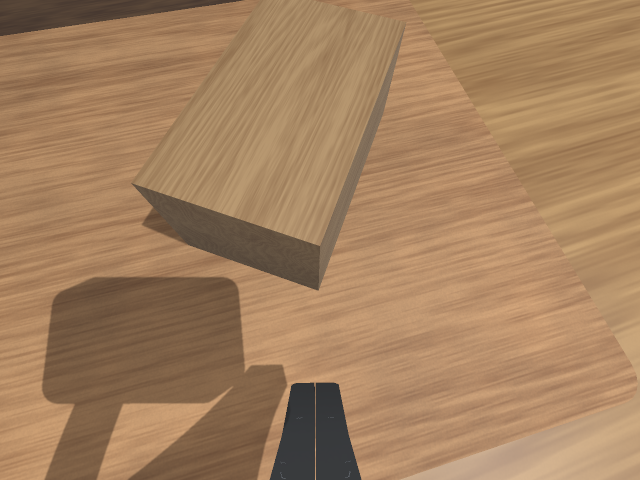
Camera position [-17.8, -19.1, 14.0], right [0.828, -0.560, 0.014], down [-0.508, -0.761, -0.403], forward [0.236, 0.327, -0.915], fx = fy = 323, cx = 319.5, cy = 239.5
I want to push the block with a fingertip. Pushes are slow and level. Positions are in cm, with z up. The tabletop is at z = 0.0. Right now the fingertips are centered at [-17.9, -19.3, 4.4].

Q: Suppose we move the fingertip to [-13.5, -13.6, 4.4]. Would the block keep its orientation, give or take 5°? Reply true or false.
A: false

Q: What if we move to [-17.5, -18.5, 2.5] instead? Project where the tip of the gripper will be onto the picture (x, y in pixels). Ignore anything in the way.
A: [311, 362]
